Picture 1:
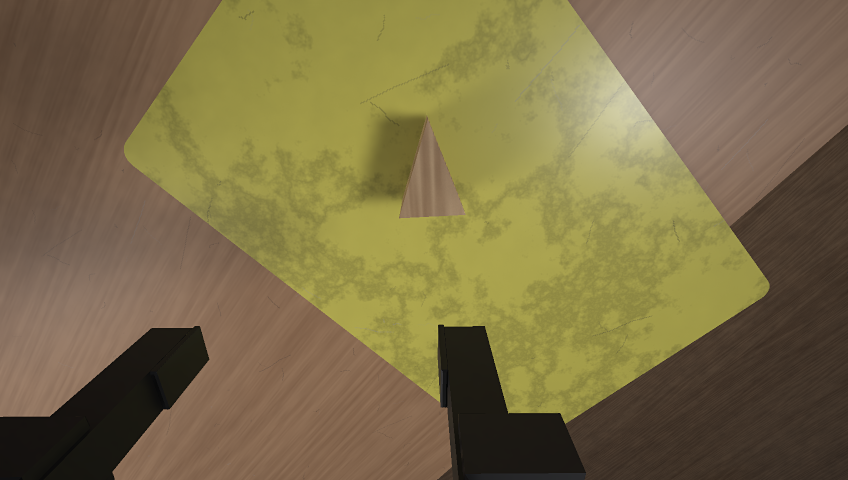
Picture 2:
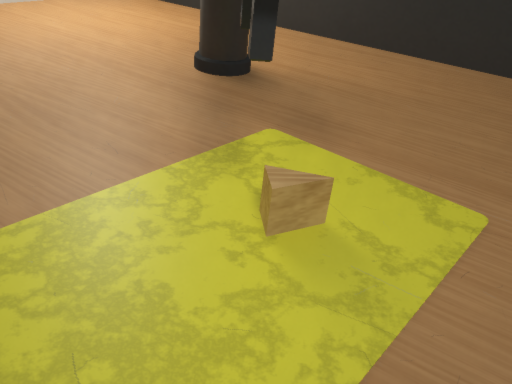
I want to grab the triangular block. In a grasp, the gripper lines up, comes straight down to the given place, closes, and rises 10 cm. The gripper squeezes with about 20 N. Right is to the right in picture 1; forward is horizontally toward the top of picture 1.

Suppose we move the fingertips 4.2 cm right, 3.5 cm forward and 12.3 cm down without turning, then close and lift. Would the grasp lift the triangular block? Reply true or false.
true
